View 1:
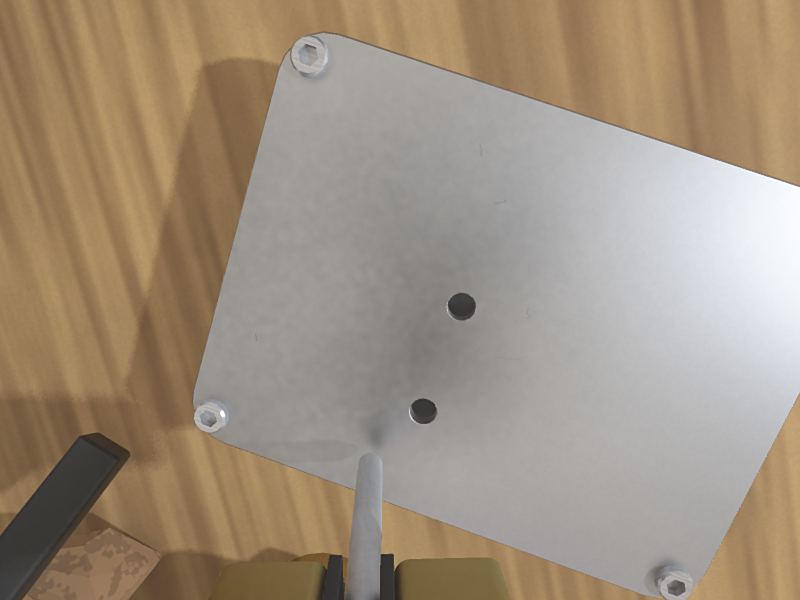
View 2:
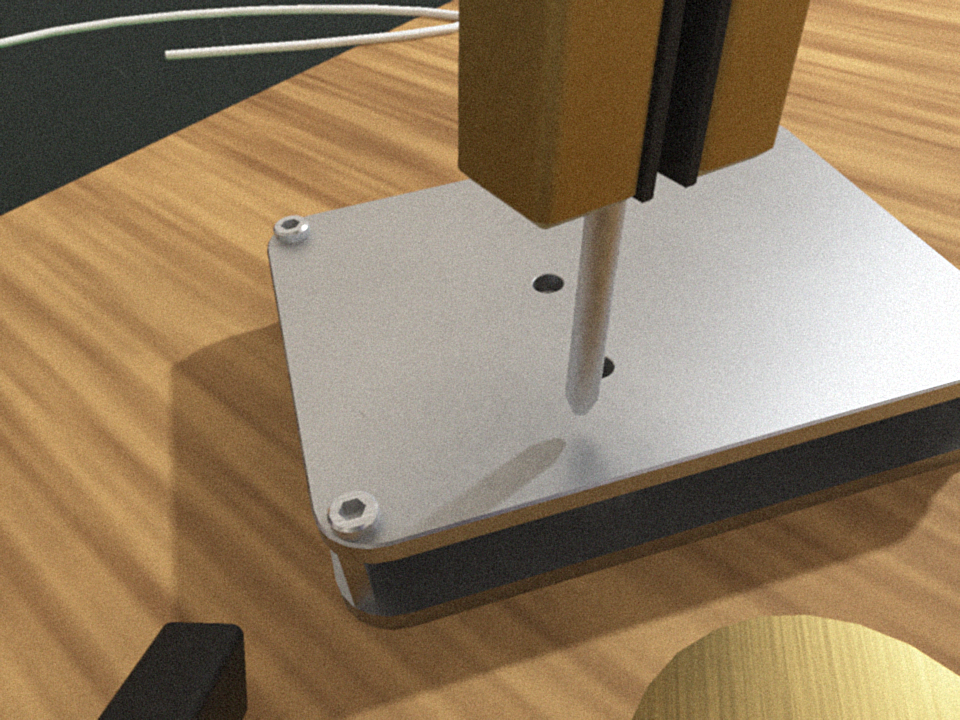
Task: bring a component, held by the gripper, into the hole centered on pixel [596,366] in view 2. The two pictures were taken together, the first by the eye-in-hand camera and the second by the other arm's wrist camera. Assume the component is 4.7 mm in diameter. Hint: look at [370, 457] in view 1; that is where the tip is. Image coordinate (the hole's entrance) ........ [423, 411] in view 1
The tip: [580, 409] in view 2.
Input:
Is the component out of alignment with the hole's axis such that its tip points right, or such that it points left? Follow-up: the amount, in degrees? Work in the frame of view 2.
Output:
Left, 6°
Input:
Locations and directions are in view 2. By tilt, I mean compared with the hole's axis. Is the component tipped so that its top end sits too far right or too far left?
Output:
right
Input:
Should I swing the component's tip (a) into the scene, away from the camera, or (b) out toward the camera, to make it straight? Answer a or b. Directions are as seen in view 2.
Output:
a
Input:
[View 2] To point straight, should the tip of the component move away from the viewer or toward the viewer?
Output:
away
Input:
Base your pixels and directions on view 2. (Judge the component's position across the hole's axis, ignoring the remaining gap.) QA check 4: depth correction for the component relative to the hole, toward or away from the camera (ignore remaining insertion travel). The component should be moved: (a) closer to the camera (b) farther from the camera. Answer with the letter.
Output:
b
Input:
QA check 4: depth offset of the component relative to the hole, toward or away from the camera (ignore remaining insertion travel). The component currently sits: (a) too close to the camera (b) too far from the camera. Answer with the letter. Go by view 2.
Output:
a
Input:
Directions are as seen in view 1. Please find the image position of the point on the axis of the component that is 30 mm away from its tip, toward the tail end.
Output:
[364, 559]
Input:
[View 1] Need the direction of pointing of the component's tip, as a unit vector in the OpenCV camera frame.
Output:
[-0.03, -0.18, 0.98]
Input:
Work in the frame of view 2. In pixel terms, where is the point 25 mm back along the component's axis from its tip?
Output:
[599, 257]
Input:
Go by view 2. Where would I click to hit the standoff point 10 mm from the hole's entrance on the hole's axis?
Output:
[596, 316]
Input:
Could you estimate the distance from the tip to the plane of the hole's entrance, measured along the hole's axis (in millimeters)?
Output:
3.7 mm
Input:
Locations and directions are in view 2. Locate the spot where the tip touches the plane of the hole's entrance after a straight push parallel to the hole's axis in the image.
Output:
[580, 427]
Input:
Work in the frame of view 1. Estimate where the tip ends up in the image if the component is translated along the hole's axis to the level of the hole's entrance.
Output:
[373, 449]
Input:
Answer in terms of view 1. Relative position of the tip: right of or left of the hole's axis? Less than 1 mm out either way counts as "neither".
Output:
Left
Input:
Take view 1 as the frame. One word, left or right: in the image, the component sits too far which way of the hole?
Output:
left
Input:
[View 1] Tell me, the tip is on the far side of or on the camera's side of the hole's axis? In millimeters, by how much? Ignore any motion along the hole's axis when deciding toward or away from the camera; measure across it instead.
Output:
Far side, 10.5 mm
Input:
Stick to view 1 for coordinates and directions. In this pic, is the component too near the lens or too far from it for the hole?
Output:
Too far
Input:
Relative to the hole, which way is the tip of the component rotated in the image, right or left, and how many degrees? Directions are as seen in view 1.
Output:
Left, 7 degrees
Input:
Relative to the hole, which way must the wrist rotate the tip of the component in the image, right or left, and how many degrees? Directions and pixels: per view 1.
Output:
Right, 7 degrees
